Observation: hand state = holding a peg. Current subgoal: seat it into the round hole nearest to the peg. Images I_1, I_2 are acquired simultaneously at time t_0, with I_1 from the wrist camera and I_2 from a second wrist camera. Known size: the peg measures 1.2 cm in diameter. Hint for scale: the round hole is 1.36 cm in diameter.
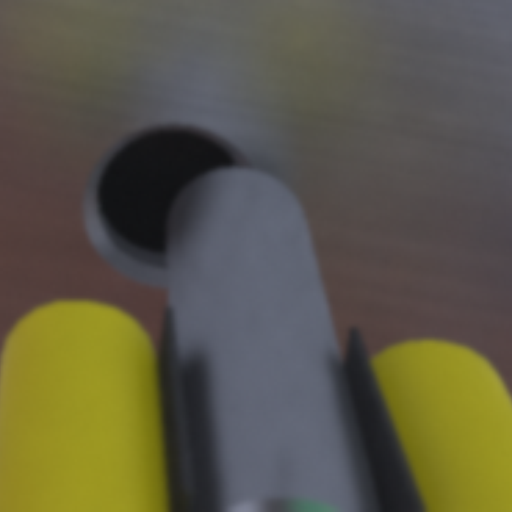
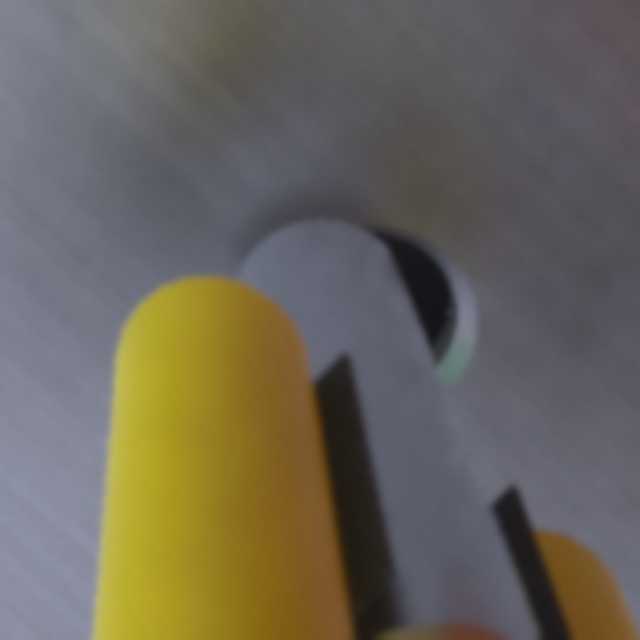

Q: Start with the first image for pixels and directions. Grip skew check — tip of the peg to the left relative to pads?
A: No
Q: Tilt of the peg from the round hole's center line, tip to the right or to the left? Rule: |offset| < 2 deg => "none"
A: Right
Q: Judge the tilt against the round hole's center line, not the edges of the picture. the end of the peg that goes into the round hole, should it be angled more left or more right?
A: left
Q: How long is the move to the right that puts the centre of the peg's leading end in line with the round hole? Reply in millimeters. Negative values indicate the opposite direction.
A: -5.1
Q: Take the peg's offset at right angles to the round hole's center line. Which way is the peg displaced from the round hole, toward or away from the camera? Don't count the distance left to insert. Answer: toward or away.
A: away
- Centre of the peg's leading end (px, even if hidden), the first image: (235, 226)
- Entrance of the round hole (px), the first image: (172, 207)
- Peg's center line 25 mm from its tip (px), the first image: (267, 456)
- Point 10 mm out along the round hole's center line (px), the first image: (182, 277)
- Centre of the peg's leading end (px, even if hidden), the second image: (316, 290)
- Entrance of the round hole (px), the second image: (368, 325)
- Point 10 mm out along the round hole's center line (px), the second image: (390, 416)
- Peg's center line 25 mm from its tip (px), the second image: (391, 571)
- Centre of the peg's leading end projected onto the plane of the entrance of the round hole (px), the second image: (314, 278)
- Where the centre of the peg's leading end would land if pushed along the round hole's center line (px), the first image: (233, 216)
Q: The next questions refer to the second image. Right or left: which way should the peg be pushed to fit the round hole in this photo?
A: It should be pushed to the right.
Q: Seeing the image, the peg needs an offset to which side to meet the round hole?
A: The right
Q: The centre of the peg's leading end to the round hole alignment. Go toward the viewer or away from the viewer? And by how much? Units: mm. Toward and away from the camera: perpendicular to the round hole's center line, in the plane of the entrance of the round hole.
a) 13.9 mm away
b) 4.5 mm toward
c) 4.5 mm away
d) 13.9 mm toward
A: c
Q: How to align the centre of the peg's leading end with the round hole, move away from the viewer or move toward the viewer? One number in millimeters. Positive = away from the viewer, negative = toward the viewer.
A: 4.5
